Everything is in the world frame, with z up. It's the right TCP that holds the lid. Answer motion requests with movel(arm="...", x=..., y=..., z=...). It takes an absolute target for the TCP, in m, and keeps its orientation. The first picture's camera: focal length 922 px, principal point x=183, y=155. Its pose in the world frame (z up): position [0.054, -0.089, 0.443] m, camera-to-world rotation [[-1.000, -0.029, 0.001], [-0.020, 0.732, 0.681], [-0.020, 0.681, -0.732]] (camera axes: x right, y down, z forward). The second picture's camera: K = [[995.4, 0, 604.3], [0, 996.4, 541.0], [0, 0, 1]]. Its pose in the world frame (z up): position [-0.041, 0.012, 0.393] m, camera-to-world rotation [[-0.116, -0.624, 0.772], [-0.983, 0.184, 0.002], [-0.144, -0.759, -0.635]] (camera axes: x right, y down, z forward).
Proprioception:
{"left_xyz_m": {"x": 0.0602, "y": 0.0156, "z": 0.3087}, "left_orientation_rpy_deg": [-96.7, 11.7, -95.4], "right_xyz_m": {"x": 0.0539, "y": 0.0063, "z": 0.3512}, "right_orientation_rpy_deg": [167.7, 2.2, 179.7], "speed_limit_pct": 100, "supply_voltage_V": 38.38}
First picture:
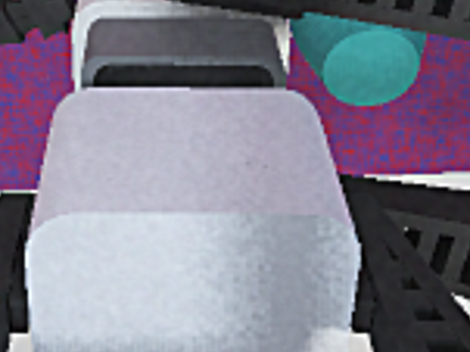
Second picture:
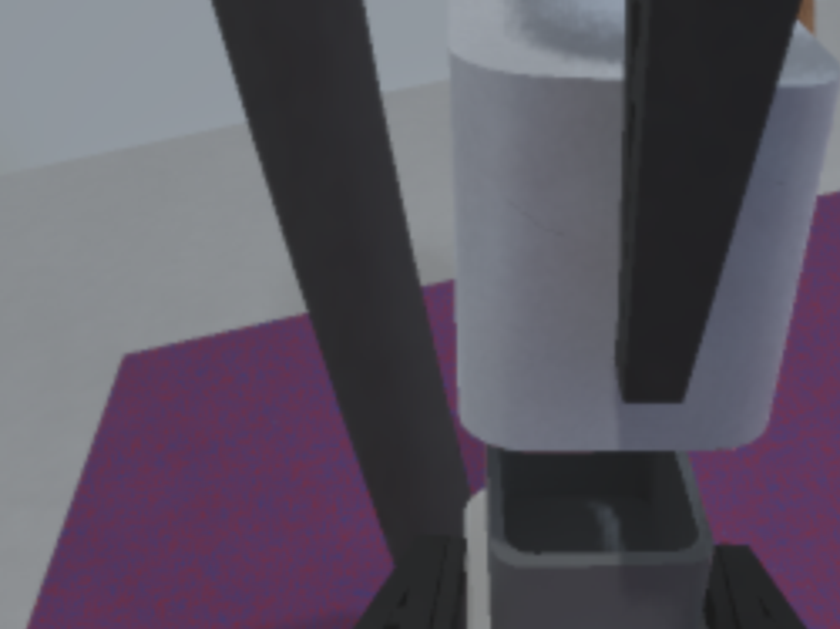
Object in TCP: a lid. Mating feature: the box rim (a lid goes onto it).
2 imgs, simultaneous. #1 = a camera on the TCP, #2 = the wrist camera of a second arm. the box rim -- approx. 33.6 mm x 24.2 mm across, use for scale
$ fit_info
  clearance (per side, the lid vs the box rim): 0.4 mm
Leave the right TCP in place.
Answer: movel(arm="right", x=0.0539, y=0.0063, z=0.3512)
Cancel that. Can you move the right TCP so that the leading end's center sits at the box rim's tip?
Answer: movel(arm="right", x=0.0545, y=0.0097, z=0.3350)
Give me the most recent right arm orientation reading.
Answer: [167.7, 2.2, 179.7]
